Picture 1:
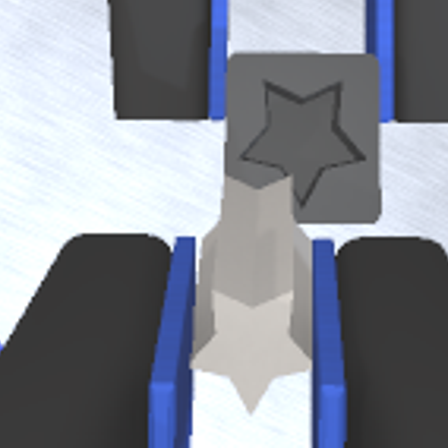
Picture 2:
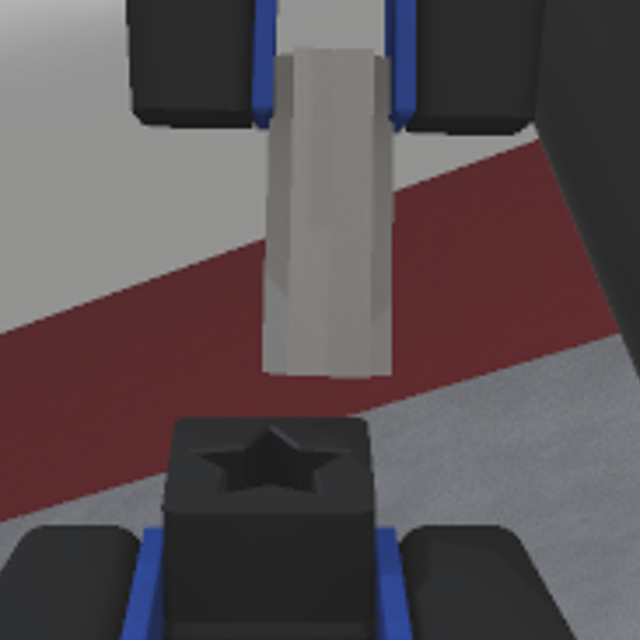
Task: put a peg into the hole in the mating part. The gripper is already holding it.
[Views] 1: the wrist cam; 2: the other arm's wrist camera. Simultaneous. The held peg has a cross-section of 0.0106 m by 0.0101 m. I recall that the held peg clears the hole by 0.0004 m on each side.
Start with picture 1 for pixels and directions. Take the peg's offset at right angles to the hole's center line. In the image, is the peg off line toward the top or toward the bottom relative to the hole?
Toward the bottom
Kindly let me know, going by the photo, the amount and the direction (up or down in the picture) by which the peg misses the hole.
Down, 8.0 mm
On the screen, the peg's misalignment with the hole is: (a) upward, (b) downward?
(b) downward
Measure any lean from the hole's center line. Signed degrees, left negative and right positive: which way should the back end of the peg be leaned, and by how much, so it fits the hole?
+2°
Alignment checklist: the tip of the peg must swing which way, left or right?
left
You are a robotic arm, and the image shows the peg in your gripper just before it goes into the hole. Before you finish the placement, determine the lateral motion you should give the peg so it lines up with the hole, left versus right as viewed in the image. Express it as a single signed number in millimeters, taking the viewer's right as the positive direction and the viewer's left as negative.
+4.6 mm
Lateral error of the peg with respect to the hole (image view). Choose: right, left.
Left
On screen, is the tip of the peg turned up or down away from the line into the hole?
up
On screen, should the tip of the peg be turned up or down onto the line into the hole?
down
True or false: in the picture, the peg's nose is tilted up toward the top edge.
True
